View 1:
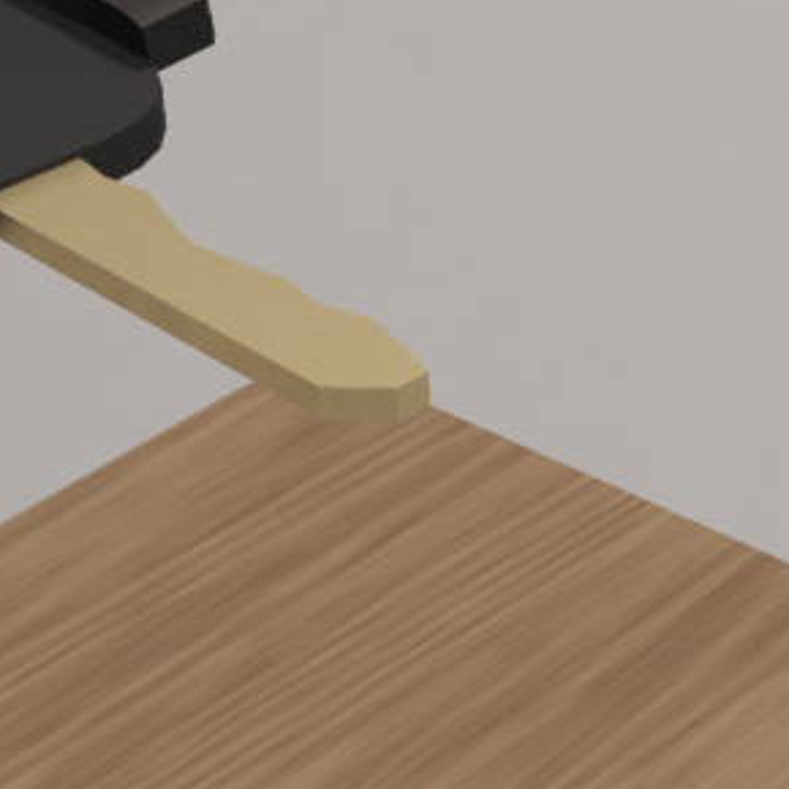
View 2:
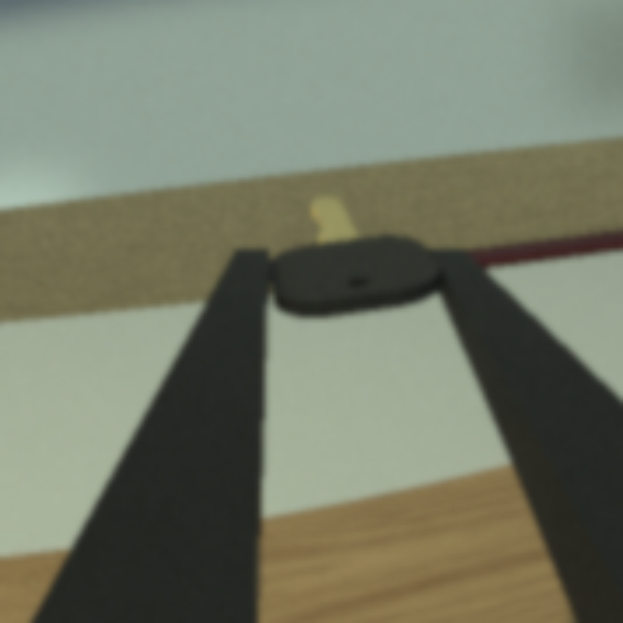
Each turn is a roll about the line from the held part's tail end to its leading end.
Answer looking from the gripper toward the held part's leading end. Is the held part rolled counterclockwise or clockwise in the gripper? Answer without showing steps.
Counterclockwise

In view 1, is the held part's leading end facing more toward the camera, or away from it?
Toward
